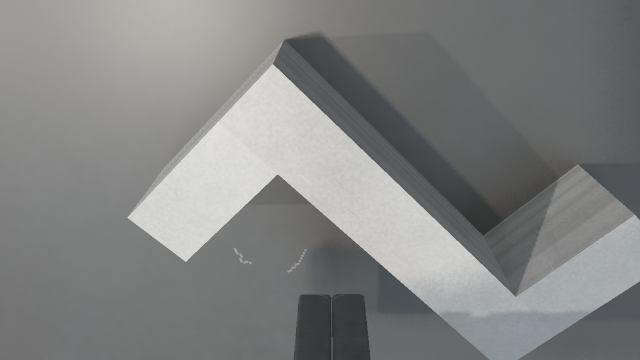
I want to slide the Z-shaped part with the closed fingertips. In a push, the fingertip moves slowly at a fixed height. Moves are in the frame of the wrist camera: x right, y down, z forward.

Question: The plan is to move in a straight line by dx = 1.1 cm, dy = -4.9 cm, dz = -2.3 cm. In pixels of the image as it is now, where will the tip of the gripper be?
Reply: (383, 126)

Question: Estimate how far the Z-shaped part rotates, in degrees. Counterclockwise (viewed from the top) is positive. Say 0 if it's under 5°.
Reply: -27

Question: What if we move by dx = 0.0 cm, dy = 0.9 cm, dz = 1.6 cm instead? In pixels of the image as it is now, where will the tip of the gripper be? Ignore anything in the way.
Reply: (330, 340)

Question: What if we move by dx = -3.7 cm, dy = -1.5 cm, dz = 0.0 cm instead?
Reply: (188, 269)

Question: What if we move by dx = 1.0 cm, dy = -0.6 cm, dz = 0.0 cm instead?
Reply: (369, 302)

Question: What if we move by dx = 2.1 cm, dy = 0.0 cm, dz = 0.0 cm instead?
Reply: (411, 325)

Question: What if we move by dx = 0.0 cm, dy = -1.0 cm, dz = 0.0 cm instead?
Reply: (331, 287)
